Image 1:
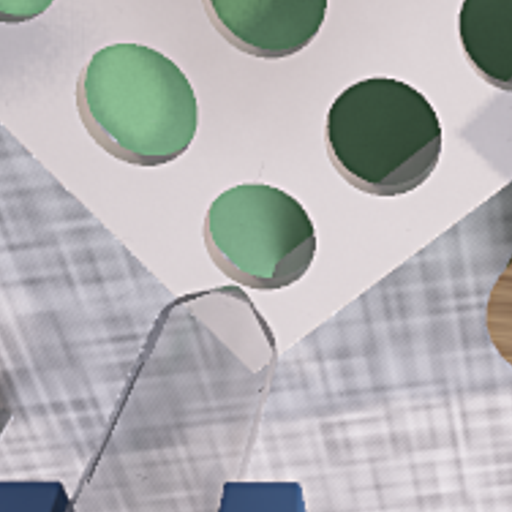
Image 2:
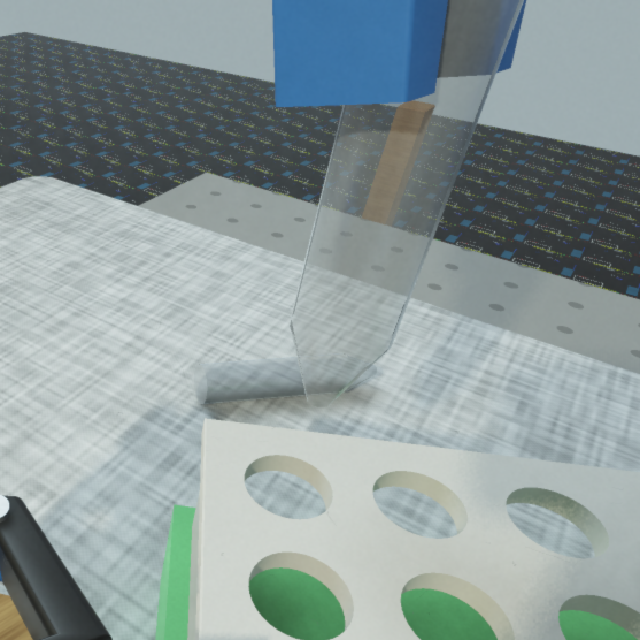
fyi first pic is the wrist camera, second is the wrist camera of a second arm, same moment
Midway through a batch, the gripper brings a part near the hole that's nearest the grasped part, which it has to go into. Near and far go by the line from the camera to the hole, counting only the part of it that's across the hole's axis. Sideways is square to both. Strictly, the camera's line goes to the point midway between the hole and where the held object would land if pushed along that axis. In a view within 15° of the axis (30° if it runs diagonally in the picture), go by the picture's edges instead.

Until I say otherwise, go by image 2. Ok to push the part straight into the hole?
Yes. It's lined up and straight, so push it straight in.
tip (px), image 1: (233, 298)
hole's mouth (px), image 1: (259, 238)
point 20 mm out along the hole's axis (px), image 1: (239, 288)
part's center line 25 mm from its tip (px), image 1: (201, 383)
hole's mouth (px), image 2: (287, 485)
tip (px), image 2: (318, 400)
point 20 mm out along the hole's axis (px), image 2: (312, 415)
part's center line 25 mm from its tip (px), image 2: (355, 281)
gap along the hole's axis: 23 mm
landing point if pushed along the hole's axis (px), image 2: (289, 484)
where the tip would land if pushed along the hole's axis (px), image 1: (257, 238)
